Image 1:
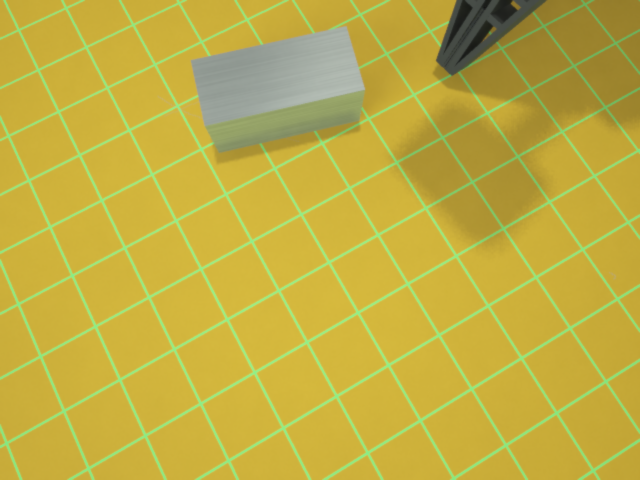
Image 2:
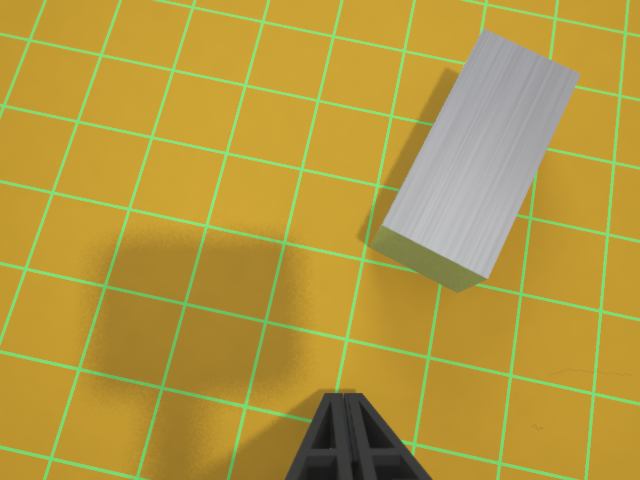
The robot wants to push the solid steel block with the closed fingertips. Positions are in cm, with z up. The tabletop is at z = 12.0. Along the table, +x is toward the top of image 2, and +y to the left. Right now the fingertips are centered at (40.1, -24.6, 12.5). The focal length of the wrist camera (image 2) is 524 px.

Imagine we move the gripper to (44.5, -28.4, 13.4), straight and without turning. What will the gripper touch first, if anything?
The solid steel block

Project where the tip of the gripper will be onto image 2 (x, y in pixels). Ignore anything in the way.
(489, 245)

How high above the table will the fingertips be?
1.4 cm
